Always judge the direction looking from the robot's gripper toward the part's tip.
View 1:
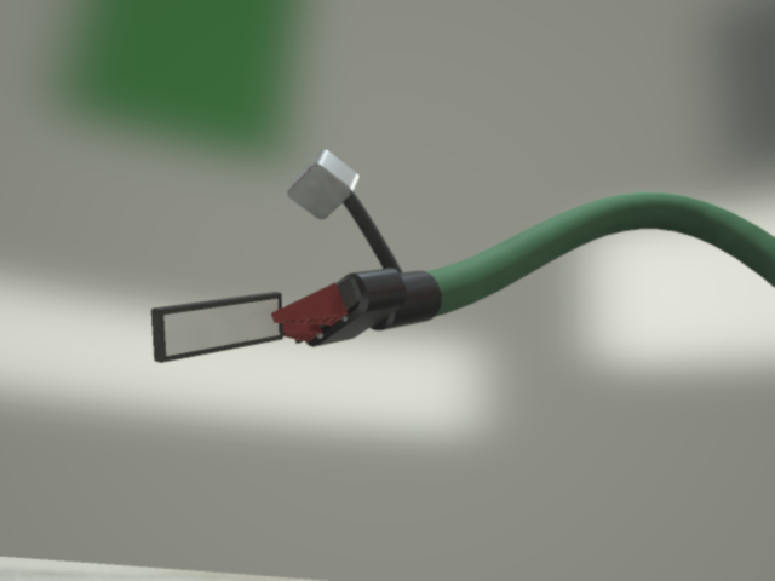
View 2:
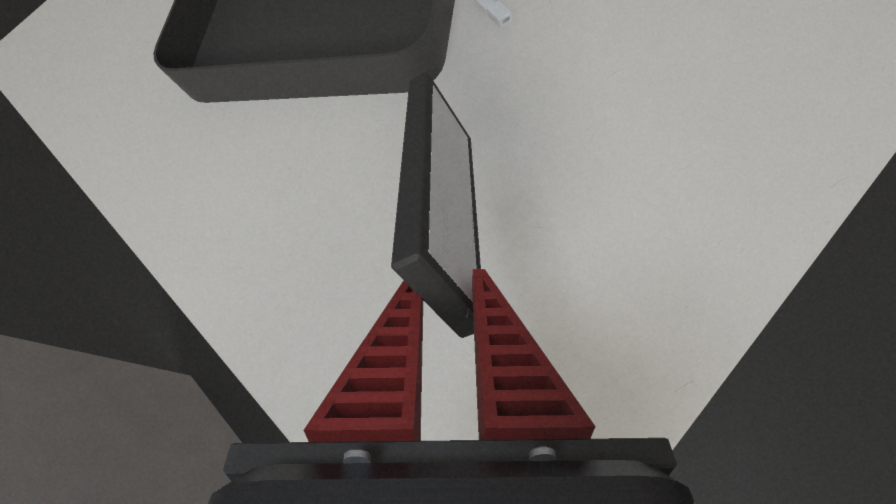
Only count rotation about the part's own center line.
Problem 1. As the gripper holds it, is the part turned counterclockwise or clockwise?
counterclockwise
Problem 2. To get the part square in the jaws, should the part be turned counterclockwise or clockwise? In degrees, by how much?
30 deg clockwise
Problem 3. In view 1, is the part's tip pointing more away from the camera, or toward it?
toward
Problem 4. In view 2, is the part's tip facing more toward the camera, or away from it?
away
